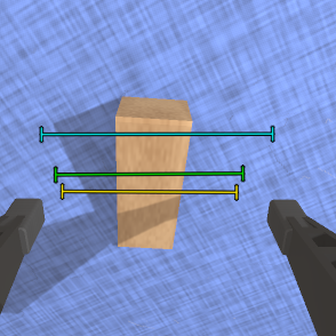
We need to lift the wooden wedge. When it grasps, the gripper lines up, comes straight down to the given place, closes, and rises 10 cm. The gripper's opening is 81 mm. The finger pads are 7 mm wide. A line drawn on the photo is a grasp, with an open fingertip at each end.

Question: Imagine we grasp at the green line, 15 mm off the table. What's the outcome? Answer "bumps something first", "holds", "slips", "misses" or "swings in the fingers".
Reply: holds
